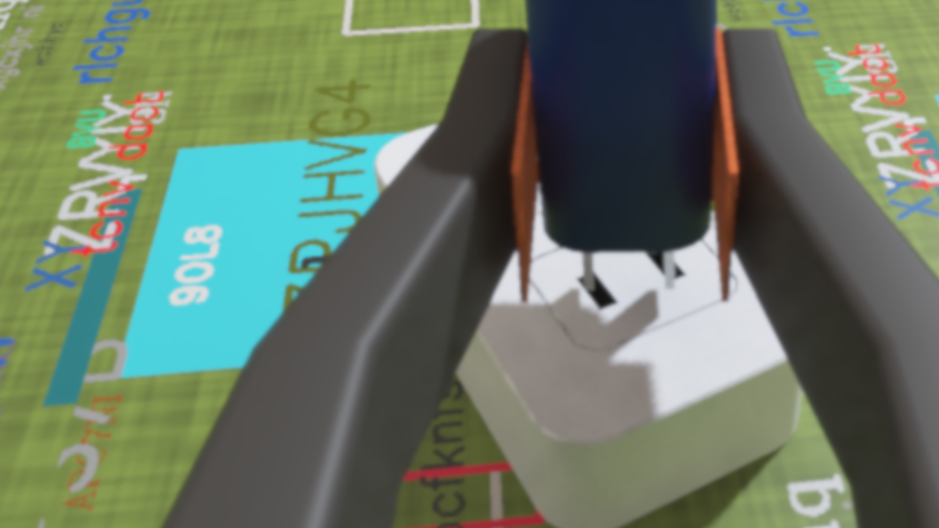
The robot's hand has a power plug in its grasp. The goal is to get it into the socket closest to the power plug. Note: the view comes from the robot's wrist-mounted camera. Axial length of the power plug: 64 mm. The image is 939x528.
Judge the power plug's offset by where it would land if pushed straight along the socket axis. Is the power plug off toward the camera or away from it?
toward

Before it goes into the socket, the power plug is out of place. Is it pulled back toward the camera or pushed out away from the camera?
Pulled back

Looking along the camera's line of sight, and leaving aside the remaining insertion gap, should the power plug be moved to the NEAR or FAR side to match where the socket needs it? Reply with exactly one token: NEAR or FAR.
FAR

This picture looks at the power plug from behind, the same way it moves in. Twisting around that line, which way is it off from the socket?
Clockwise.
